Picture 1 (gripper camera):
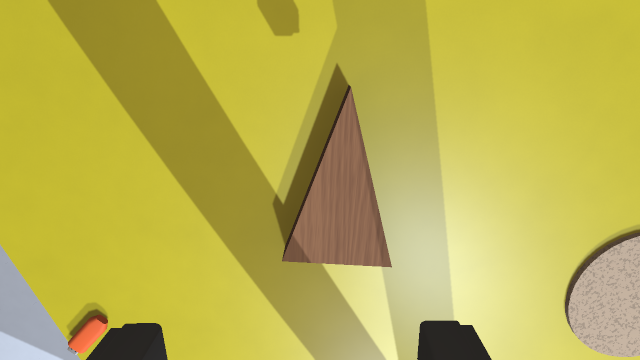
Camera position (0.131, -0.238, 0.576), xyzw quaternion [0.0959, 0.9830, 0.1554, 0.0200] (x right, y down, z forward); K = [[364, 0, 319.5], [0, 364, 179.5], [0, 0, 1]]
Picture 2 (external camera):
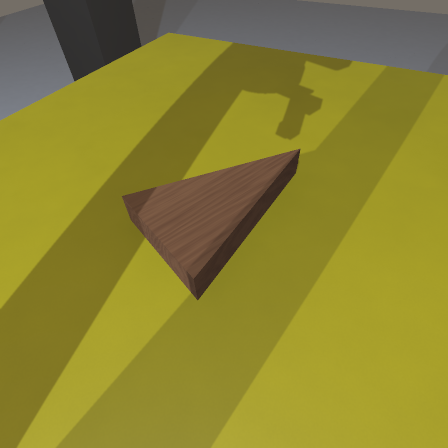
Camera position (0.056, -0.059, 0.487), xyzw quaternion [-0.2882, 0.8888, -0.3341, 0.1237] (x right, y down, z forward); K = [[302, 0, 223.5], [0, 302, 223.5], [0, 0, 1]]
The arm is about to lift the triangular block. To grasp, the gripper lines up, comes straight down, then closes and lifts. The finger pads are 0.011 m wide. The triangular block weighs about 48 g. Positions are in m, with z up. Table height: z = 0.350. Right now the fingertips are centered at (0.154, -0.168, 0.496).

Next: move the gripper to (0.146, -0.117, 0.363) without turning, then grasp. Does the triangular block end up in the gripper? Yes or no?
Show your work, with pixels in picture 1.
Open fingertips: (284, 256) and (388, 255)
Their height above the table: 0.013 m
Way in: a finger hits the triangular block at (390, 266).
Answer: No
